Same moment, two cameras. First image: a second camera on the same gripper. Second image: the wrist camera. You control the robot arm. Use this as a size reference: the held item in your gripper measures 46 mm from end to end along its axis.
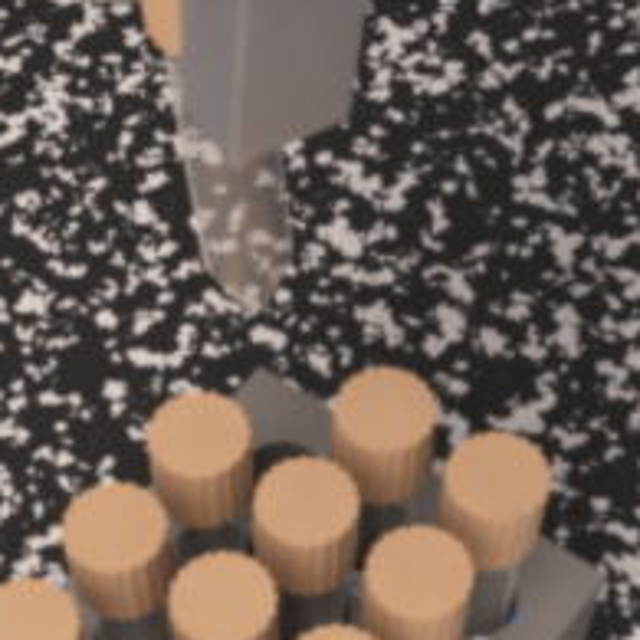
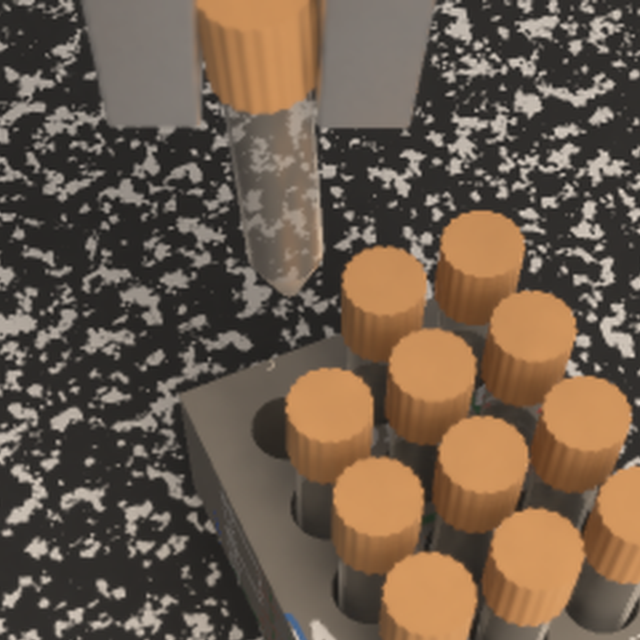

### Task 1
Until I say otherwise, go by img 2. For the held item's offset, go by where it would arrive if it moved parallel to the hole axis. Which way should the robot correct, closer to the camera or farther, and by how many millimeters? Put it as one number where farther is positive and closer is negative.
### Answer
+3.0 mm
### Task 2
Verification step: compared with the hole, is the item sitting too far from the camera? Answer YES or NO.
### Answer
NO
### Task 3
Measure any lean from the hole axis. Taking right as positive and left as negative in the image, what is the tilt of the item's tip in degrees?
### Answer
3°
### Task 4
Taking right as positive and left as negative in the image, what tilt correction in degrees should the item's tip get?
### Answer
-3°
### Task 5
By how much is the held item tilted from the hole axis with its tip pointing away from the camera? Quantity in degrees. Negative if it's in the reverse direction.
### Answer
3
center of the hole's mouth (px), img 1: (281, 477)
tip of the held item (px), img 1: (255, 303)
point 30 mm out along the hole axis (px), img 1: (278, 321)
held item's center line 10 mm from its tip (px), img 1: (245, 235)
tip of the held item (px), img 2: (289, 288)
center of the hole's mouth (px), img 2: (287, 427)
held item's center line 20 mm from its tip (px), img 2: (276, 178)
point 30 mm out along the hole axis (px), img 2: (283, 297)
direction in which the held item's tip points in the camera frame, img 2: [0.08, 0.33, 0.94]
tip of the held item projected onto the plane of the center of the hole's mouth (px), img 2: (293, 446)
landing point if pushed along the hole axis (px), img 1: (263, 493)
